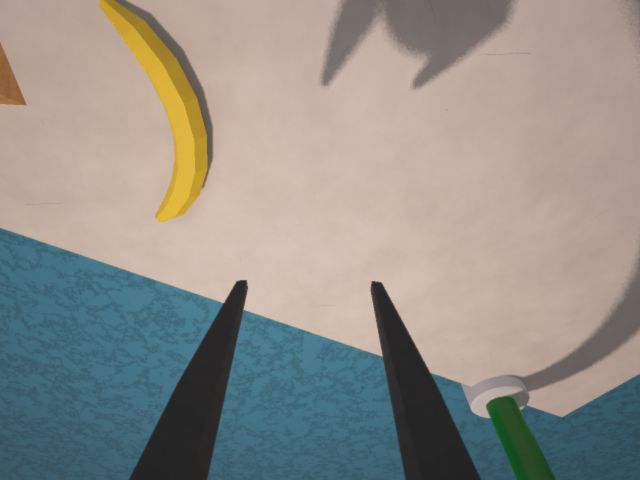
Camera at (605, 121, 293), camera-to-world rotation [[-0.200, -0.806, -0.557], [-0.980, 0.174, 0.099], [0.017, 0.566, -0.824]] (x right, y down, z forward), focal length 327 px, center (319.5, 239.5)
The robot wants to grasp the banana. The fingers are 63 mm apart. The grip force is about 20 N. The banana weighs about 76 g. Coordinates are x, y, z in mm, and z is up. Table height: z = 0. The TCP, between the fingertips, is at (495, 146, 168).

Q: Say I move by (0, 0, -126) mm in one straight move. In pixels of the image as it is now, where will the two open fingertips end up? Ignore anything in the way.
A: (272, 180) and (348, 181)

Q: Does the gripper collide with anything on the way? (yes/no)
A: no

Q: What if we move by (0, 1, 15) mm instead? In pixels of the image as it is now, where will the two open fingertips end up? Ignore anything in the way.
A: (239, 306) and (373, 307)

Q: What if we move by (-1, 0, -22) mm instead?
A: (254, 259) and (365, 260)
